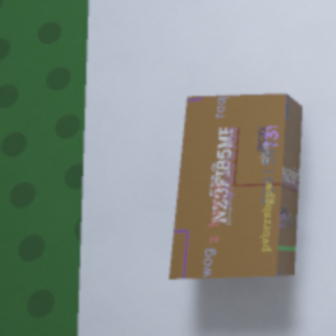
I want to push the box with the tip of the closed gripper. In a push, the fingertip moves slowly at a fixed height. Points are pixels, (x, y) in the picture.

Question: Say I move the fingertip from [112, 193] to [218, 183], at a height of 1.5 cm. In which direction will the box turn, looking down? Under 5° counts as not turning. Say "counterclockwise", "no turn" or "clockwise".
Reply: no turn
